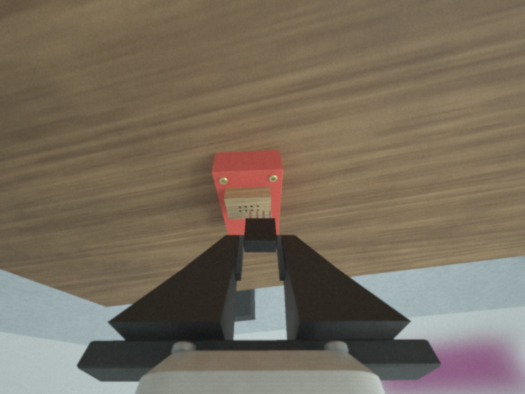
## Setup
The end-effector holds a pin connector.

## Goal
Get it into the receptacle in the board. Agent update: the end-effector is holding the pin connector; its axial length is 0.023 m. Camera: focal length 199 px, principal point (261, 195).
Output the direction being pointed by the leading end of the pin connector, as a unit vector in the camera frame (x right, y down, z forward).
[-0.01, -0.58, 0.81]
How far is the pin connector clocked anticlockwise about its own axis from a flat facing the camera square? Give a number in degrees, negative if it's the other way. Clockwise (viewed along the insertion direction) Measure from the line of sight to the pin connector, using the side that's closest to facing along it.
0
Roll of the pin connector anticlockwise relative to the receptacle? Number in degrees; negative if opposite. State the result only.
-2
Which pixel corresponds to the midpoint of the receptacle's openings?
(248, 208)
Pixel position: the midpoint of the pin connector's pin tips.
(260, 213)
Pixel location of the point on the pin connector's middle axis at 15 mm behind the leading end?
(260, 233)
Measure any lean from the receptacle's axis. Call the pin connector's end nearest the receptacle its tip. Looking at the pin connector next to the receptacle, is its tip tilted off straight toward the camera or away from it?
Its tip is tilted off away from the camera.
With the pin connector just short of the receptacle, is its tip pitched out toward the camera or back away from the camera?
Back away from the camera
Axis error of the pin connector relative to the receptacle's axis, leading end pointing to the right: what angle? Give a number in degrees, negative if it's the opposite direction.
2
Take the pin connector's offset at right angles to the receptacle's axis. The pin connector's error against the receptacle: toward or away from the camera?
Toward
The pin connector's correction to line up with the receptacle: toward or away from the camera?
Away
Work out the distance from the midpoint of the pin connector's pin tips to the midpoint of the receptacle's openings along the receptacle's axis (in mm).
7
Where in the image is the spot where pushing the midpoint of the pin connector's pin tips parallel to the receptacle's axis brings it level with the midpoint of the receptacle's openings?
(259, 203)
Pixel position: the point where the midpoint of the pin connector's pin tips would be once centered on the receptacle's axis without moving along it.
(248, 218)
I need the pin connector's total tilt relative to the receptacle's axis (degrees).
11
